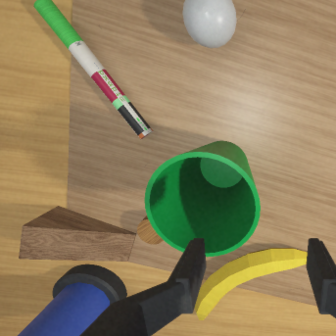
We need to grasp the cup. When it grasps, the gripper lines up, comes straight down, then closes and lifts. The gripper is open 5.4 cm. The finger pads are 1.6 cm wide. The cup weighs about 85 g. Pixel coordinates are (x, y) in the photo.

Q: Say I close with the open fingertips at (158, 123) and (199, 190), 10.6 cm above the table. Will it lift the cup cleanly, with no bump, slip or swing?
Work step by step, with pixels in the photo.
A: Way in: clear.
The fingers overlap it by 0.8 cm from their tips.
Width at the pads: 0.6 cm
Once gripped, the pads press on it about 5° from head-on.
Weight: about 85 g
Center of mass: (215, 181), 3.9 cm horizontally from the middle of where it's gripped
The pads can hold that.
Answer: Yes.
